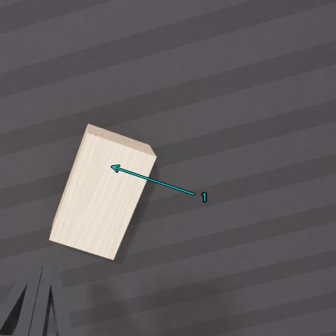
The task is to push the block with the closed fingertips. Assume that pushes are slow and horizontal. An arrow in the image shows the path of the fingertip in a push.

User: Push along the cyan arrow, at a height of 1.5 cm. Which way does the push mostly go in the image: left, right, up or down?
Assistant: left

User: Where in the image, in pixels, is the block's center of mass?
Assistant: [100, 191]

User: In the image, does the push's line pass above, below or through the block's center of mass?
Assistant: Above it

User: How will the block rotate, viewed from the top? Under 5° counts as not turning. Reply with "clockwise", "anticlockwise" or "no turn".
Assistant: anticlockwise
